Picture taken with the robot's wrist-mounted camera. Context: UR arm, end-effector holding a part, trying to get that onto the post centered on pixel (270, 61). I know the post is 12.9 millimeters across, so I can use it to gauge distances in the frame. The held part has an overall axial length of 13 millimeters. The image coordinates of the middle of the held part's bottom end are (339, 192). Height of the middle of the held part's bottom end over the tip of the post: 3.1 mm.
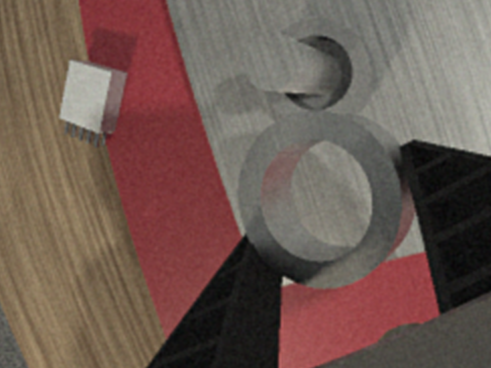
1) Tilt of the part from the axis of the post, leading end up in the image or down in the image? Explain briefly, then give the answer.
Leading end at (339, 192)
10 mm back along its center line: (319, 199)
If it were straight, that would be at (328, 202)
The difference has a component of 4.3 px up in the image
At about 5.29 px/mm, that's 4.3 / 5.29 = 0.8 mm
Its back end leans asin(0.8 / 10) = 5° that way, so its leading end points down in the image
Answer: down
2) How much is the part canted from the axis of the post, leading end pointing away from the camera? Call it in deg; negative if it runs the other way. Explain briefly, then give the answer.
Leading end at (339, 192)
10 mm back along its center line: (319, 199)
If it were straight, that would be at (328, 202)
The difference has a component of 8.6 px farther from the camera
At about 5.18 px/mm, that's 8.6 / 5.18 = 1.7 mm
Its back end leans asin(1.7 / 10) = 10° that way, so its leading end points closer to the camera
Answer: -10
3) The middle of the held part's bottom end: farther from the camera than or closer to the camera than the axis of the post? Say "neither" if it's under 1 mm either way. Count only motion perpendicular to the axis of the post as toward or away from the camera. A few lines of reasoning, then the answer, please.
Leading end at (339, 192), post at (270, 61)
Gap along the axis ≈ 3.1 mm
Pushed straight on, it lands at (341, 190)
Its miss has a component of 50.3 px closer to the camera
Scale that way ≈ 4.52 px/mm
Offset = 50.3 / 4.52 = 11.1 mm
Answer: closer
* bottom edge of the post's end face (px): (275, 90)
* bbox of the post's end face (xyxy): [243, 32, 298, 90]
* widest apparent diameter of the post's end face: 59 px
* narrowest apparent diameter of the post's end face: 55 px
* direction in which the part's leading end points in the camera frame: [0.40, -0.12, 0.91]
